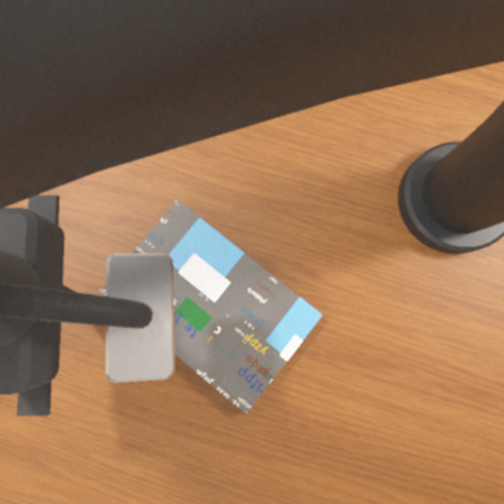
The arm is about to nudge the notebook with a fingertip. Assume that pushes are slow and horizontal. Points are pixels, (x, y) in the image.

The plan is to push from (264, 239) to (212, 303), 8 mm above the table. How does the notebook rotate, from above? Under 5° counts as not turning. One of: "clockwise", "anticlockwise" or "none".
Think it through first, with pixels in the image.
In the image, it goes mostly down.
The center of mass is at (210, 303).
The push's line passes through the center of mass.
Pushing down, through the center of mass, slides it with almost no turn.
Answer: none
